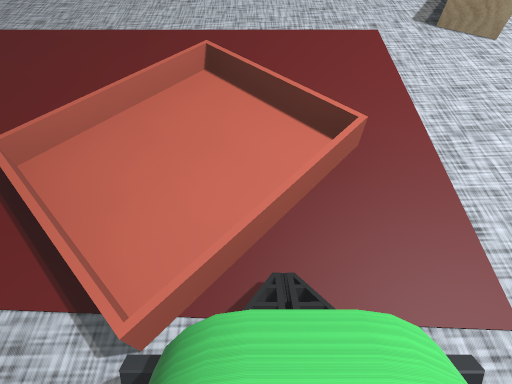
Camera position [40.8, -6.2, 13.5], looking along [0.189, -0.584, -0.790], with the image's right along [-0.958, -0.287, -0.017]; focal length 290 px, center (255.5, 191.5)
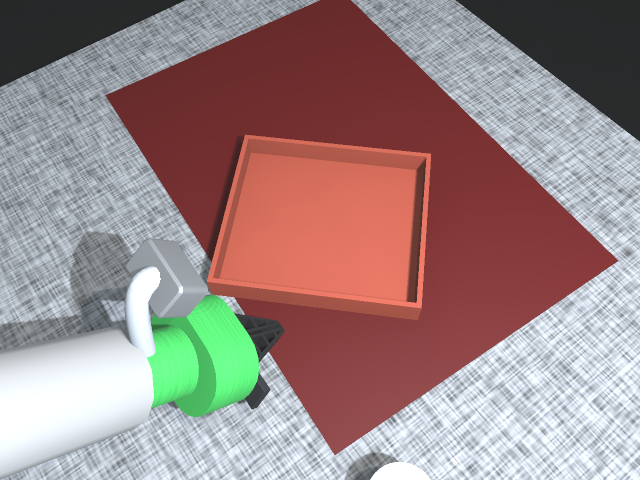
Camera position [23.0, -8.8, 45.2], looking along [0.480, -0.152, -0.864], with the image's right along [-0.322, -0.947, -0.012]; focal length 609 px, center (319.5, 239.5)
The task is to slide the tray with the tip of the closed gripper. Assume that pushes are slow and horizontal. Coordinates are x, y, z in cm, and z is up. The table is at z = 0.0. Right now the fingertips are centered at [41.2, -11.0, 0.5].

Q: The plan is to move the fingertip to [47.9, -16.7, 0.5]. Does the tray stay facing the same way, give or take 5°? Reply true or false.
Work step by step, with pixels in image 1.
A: The push goes from [283, 284] to [197, 165].
In image 1, it goes mostly up.
The center of mass is at [186, 150].
The push's line passes through the center of mass.
Pushing up, through the center of mass, slides it with almost no turn.
Answer: true
